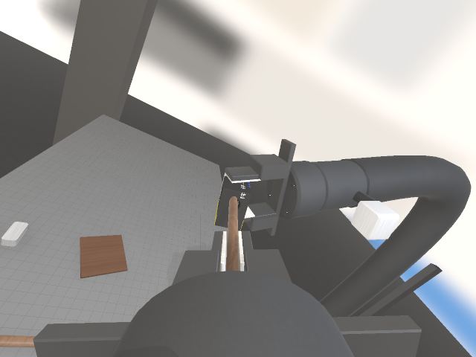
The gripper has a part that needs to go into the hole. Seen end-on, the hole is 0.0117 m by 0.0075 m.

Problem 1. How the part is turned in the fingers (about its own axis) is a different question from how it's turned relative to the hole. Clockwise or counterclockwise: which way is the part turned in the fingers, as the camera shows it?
clockwise
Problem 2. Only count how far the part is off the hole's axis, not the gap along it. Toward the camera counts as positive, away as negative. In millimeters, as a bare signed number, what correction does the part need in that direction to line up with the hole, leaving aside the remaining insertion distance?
-8.2
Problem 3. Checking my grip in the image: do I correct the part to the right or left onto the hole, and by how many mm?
Right, 2.3 mm
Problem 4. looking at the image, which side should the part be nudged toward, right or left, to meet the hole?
right
